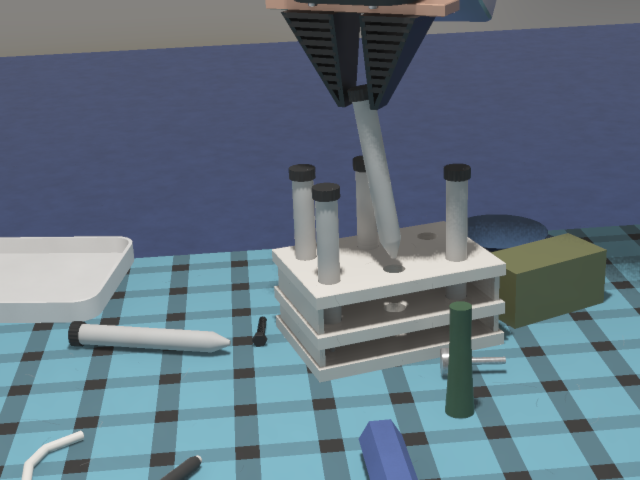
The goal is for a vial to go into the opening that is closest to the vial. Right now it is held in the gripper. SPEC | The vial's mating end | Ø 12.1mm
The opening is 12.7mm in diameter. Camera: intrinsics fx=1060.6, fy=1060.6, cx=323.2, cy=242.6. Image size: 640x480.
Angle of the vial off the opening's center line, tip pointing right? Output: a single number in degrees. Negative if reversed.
10
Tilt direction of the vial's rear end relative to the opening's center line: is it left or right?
Left
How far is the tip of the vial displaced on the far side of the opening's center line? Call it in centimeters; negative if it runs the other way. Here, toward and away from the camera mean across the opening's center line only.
0.00
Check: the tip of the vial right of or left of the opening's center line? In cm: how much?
0.00 cm
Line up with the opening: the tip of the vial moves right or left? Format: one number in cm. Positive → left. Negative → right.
0.00
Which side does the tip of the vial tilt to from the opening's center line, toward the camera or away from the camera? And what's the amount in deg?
Toward, 3°
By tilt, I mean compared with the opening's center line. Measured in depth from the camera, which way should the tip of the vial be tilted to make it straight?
Away from the camera
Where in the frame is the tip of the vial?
(393, 257)
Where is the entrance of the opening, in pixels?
(394, 268)
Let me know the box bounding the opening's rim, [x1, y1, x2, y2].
[382, 264, 405, 273]
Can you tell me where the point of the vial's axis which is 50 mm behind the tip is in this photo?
(377, 172)
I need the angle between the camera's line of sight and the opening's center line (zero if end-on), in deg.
68°
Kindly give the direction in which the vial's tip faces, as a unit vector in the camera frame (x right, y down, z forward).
[0.20, 0.93, 0.30]
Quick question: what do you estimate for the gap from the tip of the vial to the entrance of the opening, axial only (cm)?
0.68 cm
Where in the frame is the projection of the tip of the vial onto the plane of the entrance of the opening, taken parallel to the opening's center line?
(394, 268)
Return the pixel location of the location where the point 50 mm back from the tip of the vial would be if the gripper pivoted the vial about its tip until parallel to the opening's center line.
(392, 172)
